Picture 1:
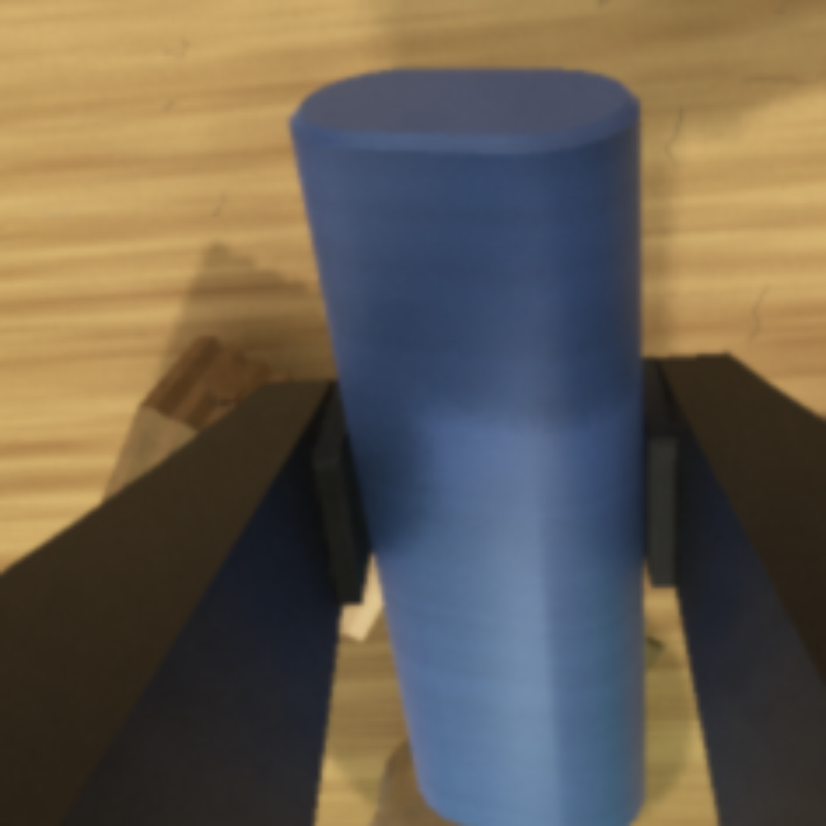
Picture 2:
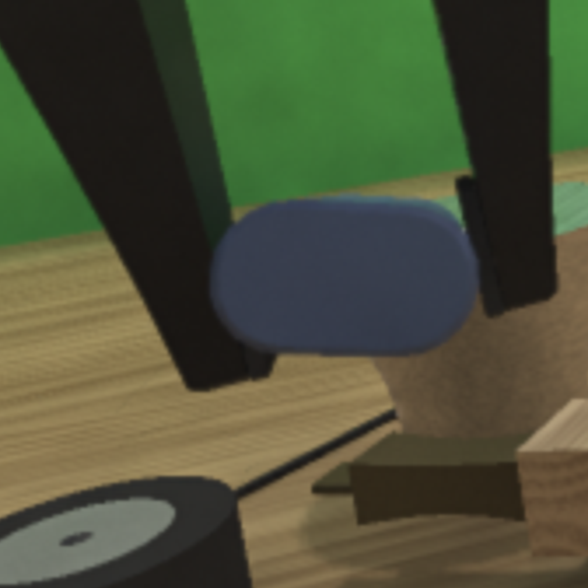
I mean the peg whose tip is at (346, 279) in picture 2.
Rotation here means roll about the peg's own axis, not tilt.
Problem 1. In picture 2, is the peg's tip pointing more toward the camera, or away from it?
Toward

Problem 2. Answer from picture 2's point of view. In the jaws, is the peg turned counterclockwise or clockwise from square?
Clockwise

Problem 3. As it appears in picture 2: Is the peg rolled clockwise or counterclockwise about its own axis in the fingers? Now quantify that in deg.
Clockwise, 17°
